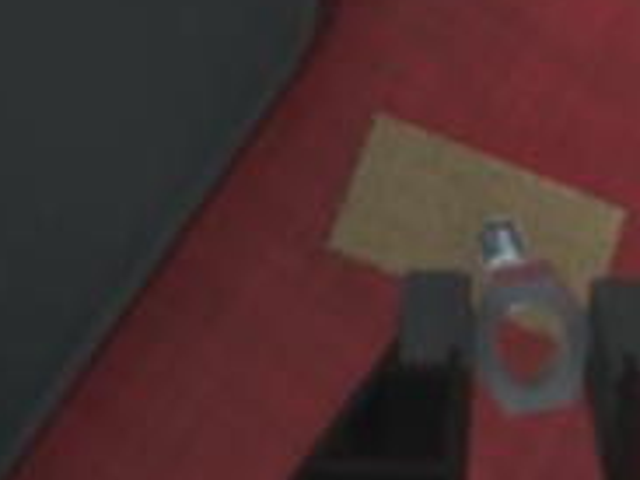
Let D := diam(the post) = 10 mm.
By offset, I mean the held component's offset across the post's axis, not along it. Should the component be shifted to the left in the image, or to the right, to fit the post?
It should be shifted to the left.

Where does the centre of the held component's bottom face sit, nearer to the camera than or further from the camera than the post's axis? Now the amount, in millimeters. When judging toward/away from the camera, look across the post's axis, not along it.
nearer, 6 mm

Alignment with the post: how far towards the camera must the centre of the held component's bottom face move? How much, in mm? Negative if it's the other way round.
-6
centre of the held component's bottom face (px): (527, 322)
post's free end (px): (507, 285)
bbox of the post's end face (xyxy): [482, 257, 533, 313]
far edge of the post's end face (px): (513, 313)
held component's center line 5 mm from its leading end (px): (529, 335)
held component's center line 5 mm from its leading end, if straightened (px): (530, 336)
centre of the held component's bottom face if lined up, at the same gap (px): (522, 372)
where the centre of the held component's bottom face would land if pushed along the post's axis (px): (512, 246)
